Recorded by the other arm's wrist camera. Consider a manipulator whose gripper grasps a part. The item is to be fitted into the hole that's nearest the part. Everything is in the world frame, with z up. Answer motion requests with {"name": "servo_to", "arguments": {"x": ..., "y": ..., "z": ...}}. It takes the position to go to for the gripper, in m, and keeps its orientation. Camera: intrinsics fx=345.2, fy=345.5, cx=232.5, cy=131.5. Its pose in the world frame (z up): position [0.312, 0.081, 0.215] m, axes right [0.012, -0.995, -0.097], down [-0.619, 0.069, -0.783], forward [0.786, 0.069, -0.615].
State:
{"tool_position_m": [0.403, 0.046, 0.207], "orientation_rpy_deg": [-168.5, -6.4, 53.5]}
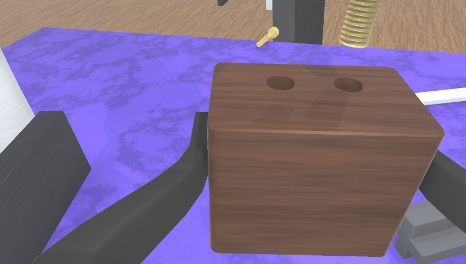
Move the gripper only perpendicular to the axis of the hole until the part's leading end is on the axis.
{"name": "servo_to", "arguments": {"x": 0.402, "y": 0.045, "z": 0.207}}
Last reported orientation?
[-168.5, -6.4, 53.5]
